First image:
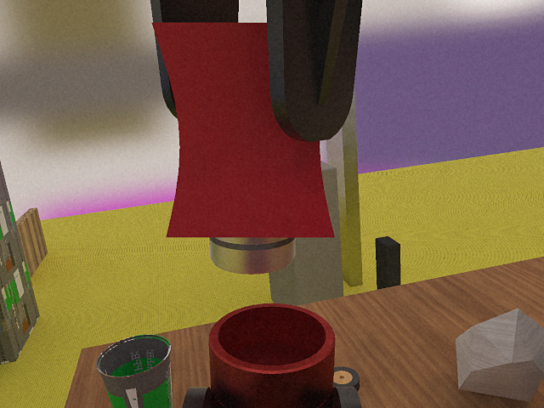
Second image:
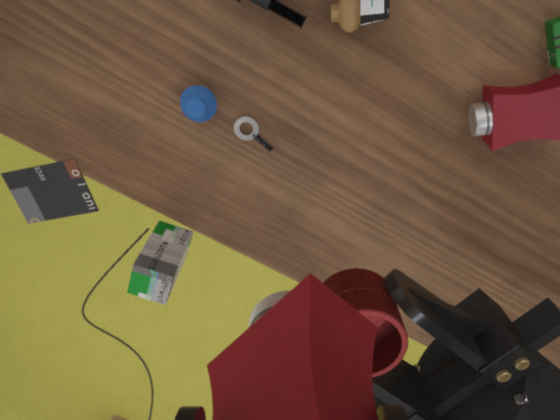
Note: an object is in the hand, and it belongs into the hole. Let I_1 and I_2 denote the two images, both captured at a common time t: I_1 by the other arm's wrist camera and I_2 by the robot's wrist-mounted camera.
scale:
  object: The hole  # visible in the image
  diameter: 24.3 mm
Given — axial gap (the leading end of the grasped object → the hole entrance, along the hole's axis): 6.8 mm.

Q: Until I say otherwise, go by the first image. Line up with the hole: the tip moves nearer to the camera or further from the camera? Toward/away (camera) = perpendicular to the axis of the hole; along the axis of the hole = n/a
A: nearer

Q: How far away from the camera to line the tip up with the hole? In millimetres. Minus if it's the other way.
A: -28

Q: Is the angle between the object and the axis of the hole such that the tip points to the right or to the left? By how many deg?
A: 0.0°
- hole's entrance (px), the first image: (271, 332)
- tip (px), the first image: (252, 257)
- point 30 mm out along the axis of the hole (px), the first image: (271, 205)
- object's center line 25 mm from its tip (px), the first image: (251, 169)
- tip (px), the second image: (289, 322)
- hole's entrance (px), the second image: (363, 346)
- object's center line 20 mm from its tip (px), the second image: (290, 372)
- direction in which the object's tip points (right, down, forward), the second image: [0.01, -0.43, 0.90]
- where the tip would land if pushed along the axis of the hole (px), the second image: (289, 307)
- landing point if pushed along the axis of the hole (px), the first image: (253, 279)
